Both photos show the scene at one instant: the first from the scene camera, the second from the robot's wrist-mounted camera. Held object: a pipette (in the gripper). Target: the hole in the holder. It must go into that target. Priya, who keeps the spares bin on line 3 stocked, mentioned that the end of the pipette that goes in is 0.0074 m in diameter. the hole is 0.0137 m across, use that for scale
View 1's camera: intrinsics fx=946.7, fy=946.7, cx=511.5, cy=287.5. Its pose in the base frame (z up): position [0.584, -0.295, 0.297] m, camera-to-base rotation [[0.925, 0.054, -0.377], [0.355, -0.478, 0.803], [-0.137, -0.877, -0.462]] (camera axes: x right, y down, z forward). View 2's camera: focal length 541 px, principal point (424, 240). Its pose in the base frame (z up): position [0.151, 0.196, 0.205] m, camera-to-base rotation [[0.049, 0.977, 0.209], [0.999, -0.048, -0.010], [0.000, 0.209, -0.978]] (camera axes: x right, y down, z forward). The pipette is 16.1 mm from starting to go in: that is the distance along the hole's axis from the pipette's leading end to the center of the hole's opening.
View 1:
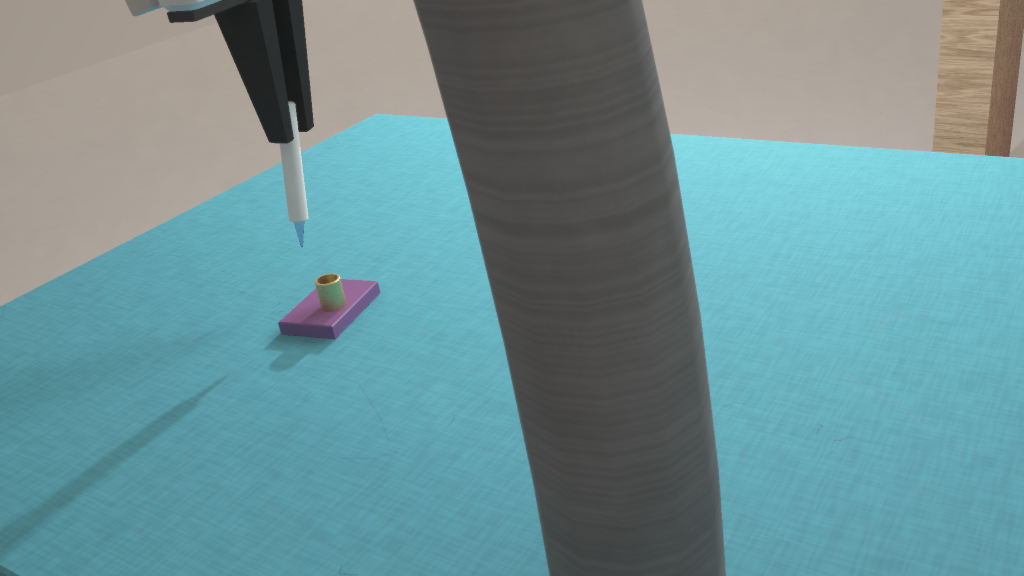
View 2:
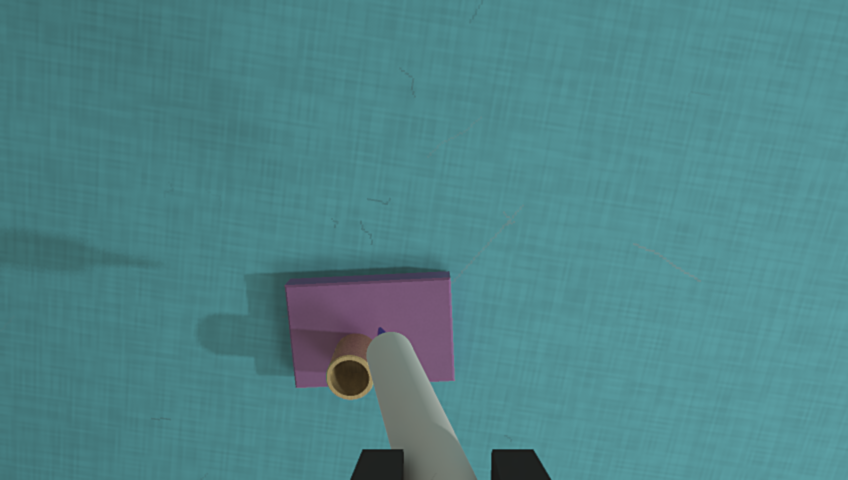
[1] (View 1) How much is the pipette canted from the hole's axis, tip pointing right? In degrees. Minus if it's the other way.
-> -8
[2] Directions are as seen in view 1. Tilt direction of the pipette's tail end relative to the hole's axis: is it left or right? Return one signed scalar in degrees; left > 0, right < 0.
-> -8
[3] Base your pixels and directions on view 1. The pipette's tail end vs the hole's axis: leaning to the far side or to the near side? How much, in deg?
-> Far side, 10°
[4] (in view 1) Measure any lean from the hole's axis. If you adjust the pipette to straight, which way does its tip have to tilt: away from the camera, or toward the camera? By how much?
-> Away from the camera, 10 degrees
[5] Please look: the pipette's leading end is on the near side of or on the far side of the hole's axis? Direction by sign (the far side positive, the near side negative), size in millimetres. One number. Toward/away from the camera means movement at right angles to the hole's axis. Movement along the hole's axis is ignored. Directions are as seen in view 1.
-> 25.1
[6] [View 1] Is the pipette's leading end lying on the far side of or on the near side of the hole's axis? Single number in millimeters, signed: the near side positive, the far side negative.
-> -25.1
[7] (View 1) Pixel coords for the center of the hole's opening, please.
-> (327, 279)
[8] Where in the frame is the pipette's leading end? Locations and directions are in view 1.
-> (301, 246)
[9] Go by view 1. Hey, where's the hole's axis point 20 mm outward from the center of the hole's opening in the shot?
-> (320, 251)
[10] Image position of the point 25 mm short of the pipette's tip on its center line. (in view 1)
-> (297, 210)
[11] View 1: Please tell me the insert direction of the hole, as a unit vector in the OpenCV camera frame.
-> [0.14, 0.88, 0.46]
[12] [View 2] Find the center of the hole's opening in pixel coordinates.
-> (349, 378)
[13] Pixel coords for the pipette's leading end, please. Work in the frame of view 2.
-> (380, 329)
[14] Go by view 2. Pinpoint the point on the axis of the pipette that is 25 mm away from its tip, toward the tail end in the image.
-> (392, 362)
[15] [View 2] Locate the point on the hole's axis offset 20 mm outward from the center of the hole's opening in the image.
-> (341, 407)
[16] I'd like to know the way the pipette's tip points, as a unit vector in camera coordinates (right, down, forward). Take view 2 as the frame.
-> [-0.21, -0.20, 0.96]
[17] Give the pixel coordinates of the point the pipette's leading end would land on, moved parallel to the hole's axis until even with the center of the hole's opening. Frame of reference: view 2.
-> (383, 311)
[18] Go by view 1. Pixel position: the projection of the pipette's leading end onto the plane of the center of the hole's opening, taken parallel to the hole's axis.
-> (307, 268)
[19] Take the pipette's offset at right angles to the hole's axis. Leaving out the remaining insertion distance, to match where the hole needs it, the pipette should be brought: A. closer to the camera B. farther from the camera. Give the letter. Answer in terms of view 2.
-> B
